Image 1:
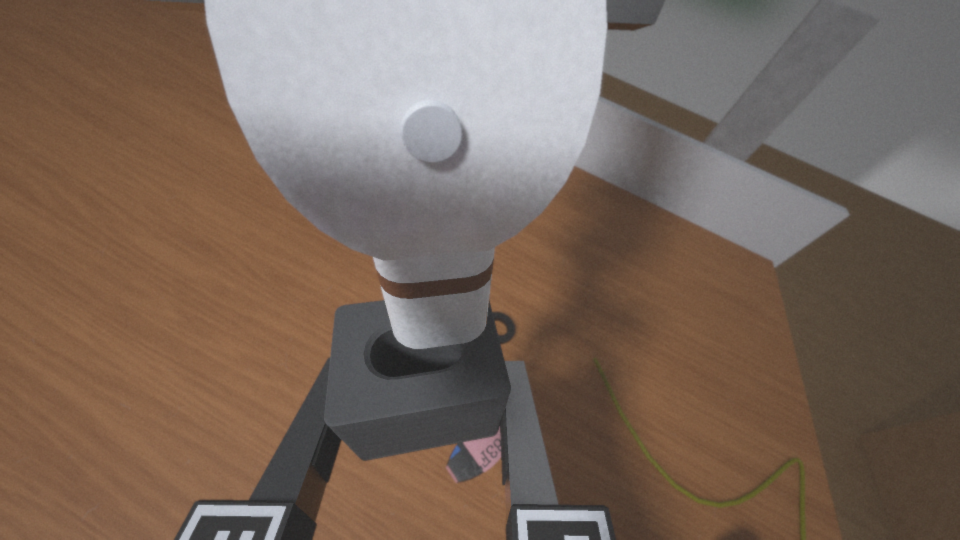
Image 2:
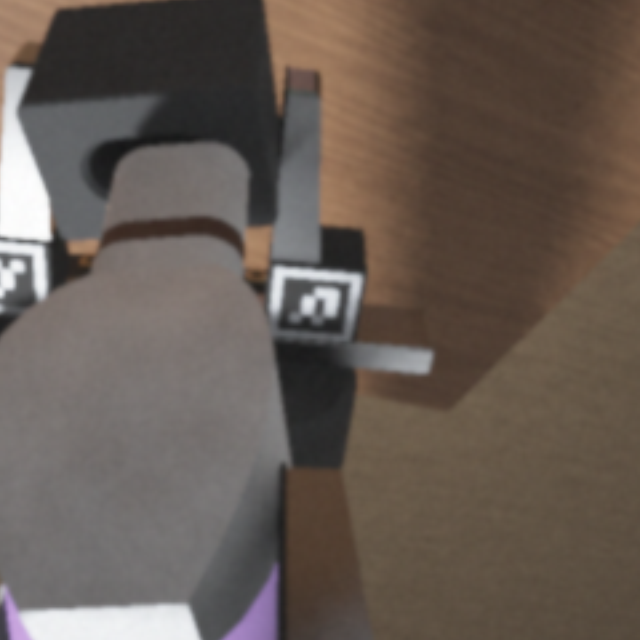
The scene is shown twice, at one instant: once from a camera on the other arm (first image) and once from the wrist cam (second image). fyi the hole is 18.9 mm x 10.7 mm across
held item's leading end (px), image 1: [440, 324]
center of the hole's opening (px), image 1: [417, 346]
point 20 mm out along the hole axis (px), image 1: [405, 284]
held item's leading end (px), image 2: [182, 173]
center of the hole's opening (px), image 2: [152, 170]
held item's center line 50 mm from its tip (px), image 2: [137, 484]
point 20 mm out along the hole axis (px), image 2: [135, 268]
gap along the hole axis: 3.8 mm
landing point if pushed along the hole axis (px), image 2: [185, 156]
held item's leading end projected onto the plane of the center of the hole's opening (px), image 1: [441, 334]
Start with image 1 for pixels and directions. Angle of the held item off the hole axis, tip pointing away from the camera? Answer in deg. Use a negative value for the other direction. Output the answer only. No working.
-1
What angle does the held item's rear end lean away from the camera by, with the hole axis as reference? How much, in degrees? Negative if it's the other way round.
1
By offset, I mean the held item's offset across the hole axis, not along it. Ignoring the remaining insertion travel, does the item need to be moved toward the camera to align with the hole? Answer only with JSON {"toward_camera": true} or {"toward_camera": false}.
{"toward_camera": true}
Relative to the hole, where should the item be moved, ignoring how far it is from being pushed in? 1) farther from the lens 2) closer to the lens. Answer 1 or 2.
2
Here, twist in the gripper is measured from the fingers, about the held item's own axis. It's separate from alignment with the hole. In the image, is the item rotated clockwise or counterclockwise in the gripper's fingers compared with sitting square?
counterclockwise
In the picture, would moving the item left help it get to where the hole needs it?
Yes
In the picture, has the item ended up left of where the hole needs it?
No
